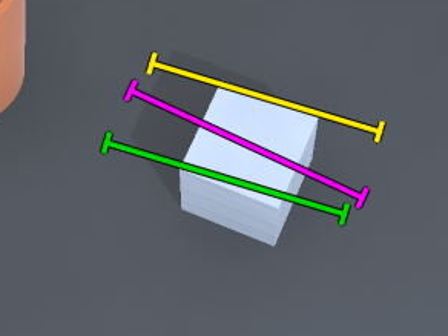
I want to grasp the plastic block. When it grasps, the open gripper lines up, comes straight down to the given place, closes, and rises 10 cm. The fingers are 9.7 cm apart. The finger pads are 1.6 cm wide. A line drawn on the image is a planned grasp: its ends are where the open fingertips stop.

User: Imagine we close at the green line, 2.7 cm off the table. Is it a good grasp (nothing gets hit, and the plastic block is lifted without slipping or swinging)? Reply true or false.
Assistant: true
